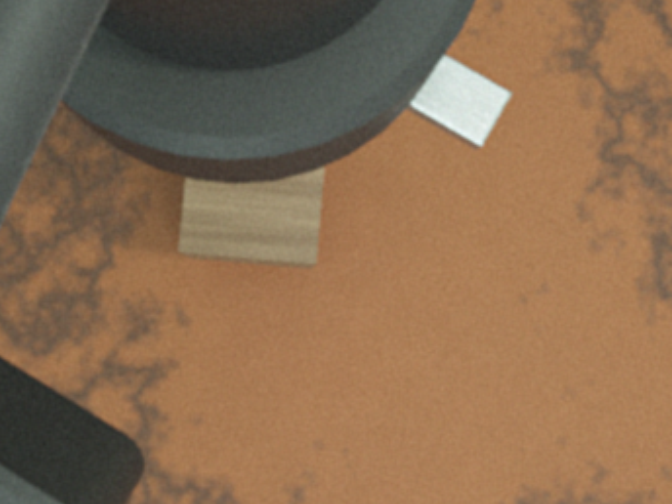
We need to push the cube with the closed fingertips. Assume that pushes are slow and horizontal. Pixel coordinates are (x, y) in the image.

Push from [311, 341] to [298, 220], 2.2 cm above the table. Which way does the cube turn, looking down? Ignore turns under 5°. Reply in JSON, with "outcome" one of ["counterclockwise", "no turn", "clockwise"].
{"outcome": "counterclockwise"}
